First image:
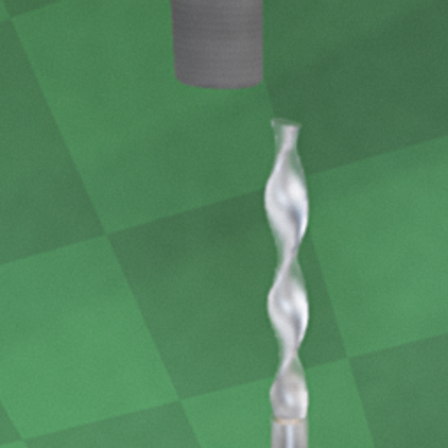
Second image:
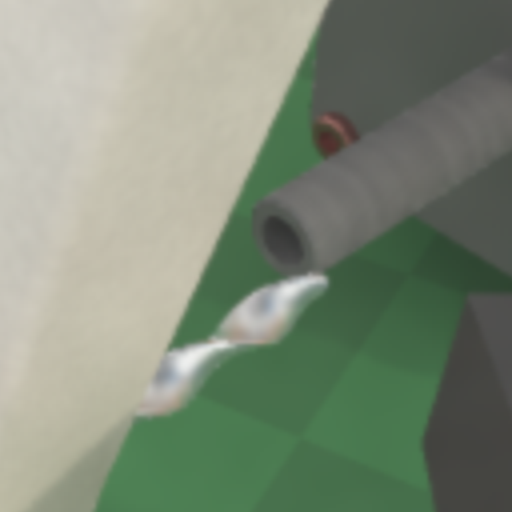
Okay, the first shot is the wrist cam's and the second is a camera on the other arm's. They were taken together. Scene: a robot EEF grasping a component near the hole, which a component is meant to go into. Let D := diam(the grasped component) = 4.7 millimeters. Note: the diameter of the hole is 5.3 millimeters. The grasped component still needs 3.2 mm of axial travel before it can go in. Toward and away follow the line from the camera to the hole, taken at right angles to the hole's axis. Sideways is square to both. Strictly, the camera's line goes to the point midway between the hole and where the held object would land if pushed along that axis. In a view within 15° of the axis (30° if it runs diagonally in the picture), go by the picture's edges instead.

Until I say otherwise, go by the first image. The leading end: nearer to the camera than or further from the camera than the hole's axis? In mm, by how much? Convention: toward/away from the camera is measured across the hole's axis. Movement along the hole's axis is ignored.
2 mm nearer
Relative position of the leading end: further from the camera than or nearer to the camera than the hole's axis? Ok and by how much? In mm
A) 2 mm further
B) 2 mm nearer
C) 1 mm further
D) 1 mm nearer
B
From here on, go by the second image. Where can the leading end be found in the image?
(312, 286)
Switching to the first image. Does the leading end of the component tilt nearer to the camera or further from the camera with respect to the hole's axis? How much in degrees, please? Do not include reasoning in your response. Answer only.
1° further
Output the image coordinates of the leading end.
(285, 122)
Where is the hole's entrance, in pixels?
(219, 81)
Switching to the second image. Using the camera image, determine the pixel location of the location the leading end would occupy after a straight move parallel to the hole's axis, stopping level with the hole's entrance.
(337, 269)
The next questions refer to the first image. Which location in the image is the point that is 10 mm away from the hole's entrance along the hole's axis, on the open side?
(222, 184)
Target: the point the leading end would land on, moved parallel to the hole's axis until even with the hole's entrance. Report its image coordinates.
(286, 87)
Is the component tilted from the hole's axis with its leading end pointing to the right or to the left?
Left
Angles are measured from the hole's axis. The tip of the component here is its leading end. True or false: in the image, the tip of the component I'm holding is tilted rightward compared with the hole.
False
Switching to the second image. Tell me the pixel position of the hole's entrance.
(282, 241)
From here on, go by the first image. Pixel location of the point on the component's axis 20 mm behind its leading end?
(287, 309)
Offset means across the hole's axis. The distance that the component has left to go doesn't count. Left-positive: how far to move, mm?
7 mm
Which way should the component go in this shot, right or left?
It should go left.
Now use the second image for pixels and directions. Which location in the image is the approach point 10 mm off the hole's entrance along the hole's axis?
(202, 291)
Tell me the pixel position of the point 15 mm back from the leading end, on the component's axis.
(190, 369)
